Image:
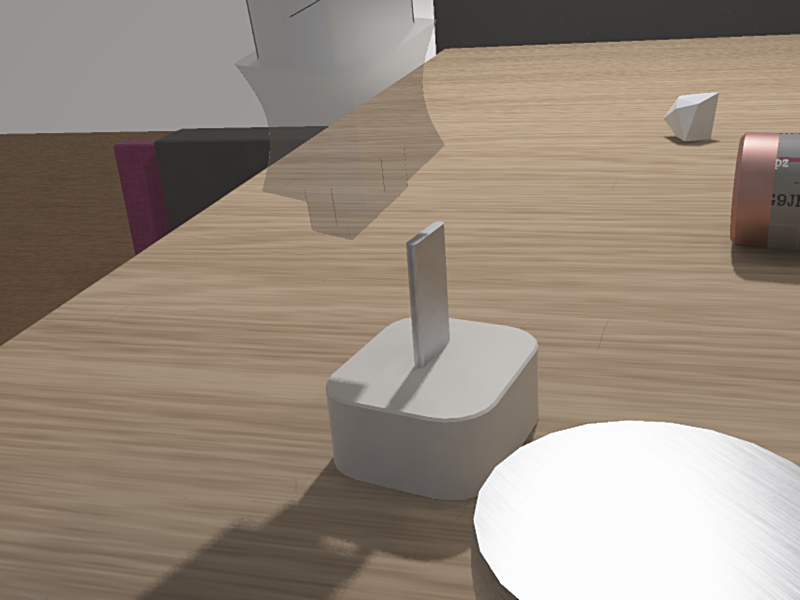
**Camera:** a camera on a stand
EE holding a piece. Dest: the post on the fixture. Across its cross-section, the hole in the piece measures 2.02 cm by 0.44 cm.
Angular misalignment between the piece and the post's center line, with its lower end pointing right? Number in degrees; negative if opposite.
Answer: +2

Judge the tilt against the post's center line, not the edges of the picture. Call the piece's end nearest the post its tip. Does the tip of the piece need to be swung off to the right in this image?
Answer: No.

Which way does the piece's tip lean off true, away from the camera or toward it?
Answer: Away

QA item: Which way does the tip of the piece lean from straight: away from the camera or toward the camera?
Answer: The tip leans 14° away from the camera.

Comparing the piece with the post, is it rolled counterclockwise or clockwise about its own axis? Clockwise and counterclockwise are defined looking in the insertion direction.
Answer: clockwise

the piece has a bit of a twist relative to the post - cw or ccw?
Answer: cw

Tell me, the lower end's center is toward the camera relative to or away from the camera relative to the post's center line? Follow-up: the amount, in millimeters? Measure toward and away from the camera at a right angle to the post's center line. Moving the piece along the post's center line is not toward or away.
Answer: away, 12 mm

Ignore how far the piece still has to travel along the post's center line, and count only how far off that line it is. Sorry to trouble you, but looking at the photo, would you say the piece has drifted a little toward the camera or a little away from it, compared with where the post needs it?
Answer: away

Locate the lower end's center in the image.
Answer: (361, 208)

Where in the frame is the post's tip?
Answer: (425, 232)

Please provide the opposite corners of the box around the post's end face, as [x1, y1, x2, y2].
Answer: [404, 221, 445, 245]

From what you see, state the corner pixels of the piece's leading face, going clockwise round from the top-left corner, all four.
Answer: (310, 230), (369, 178), (409, 186), (352, 241)

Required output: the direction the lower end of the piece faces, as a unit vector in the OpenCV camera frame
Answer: [0.09, 0.80, 0.60]

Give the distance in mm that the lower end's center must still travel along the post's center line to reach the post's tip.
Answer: 4 mm
